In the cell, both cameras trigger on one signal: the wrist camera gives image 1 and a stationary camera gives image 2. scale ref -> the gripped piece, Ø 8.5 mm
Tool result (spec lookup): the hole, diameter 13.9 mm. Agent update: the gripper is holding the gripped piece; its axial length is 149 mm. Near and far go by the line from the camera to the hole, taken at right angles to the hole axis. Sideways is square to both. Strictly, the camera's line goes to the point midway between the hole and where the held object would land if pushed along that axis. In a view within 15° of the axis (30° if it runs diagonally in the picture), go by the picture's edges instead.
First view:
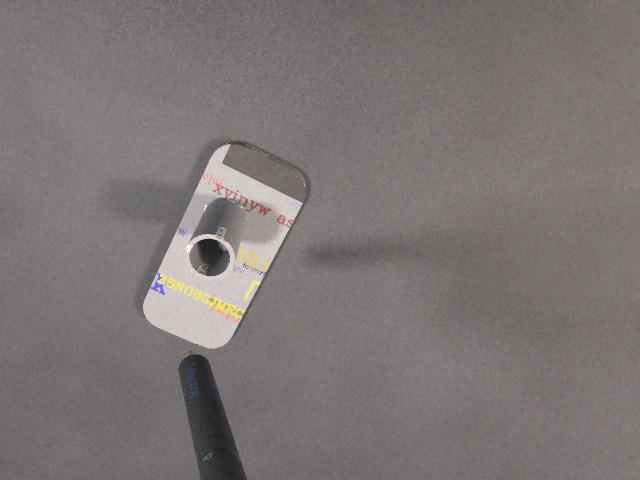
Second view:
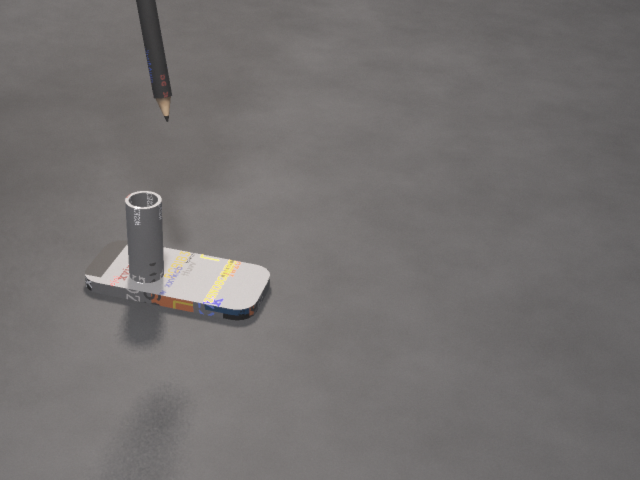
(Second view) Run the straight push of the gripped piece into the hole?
No. Tilt the gripped piece's back end 8° to the right and 16° nearer to the camera, pivoting on its leading end. Move the gripped piece 12.5 mm to the left. Then guide it straight in.
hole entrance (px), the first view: (209, 257)
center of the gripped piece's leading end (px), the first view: (190, 352)
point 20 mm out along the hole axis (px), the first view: (200, 282)
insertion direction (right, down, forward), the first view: [-0.02, -0.36, 0.93]
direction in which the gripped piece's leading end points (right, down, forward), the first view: [-0.30, -0.23, 0.93]
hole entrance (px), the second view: (143, 199)
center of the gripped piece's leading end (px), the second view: (167, 121)
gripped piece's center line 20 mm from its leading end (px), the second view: (159, 78)
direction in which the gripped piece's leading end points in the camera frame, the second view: [0.13, 0.94, 0.30]
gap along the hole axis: 40.6 mm
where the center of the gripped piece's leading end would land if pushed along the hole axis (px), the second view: (169, 198)
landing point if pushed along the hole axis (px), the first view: (210, 290)
